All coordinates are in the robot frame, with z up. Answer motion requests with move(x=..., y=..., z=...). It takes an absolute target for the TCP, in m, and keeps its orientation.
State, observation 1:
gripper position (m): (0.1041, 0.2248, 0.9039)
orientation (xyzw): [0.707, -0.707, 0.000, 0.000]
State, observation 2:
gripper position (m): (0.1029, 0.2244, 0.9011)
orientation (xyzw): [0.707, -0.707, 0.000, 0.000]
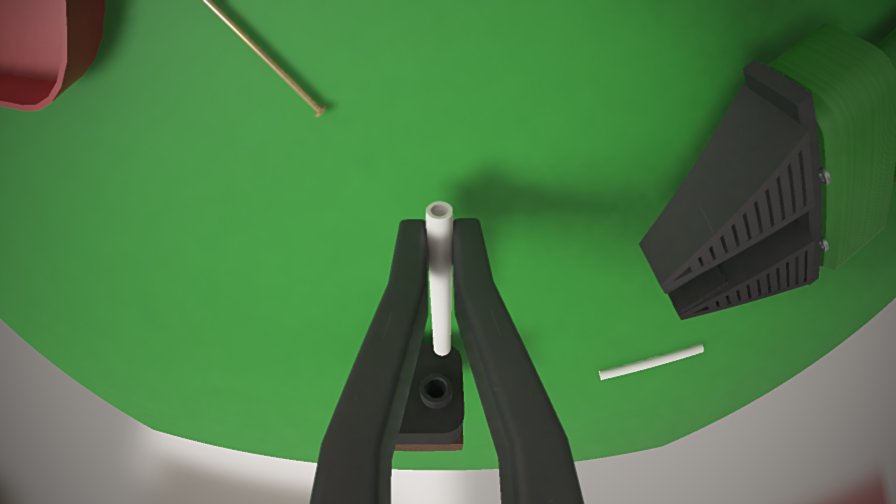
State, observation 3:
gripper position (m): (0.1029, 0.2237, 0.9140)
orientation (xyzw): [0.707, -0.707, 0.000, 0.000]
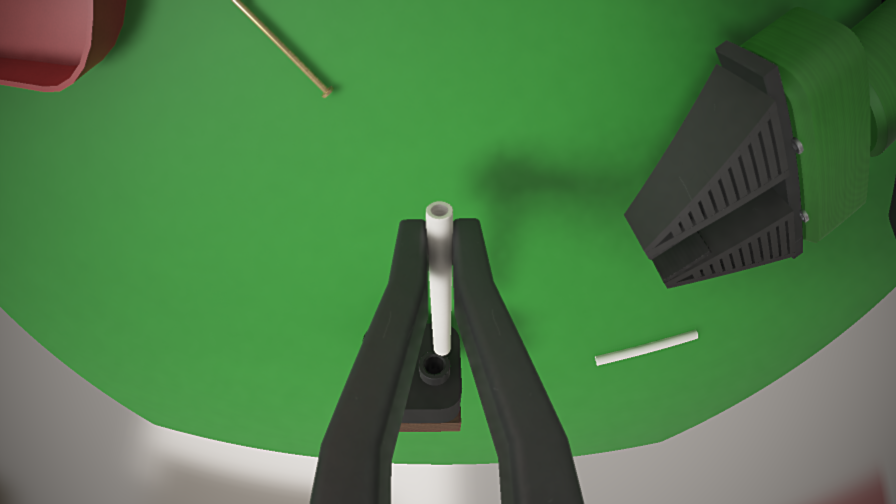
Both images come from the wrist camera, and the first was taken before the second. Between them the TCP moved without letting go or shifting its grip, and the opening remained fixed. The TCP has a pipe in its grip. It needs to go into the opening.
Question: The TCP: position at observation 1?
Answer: (0.1041, 0.2248, 0.9039)
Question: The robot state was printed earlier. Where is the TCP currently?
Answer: (0.1029, 0.2237, 0.9140)
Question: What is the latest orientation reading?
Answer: [0.707, -0.707, 0.000, 0.000]
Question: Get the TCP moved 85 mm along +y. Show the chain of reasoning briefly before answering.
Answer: Now at (0.1029, 0.2237, 0.9140)
Move by (0.0000, 0.0850, 0.0000)
x: 0.1029 + 0.0000 = 0.1029
y: 0.2237 + 0.0850 = 0.3087
z: 0.9140 + 0.0000 = 0.9140
Answer: move(x=0.1029, y=0.3087, z=0.9140)
